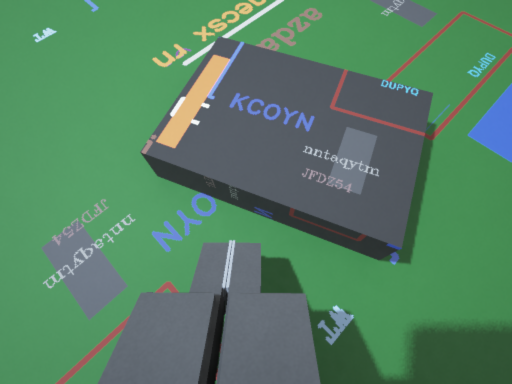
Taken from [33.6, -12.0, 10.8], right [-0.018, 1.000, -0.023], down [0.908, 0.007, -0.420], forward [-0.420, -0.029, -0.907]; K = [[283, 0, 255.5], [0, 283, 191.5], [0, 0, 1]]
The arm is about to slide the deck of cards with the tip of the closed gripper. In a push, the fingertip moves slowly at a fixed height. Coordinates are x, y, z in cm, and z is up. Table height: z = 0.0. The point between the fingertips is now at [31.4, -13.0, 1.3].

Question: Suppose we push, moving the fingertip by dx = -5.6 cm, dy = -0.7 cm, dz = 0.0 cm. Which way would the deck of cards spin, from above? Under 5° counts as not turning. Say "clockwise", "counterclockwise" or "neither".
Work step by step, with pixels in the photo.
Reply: The push goes from [233, 253] to [223, 119].
In the photo, it goes mostly up.
The center of mass is at [290, 136]. Projected to the push's height, it's at [291, 130].
The push's line passes left of the center of mass.
Pushing up, left of the center of mass, turns it clockwise.
Answer: clockwise
